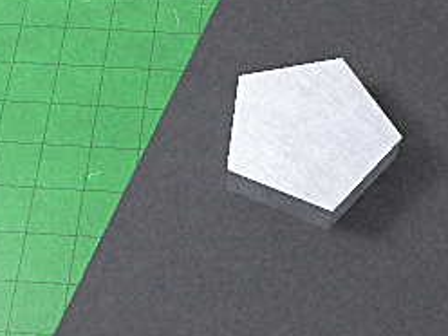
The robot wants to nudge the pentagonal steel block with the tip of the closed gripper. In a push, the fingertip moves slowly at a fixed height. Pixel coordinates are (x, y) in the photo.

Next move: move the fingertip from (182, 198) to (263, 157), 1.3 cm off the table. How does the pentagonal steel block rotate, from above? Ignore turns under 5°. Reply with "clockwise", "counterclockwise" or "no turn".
no turn
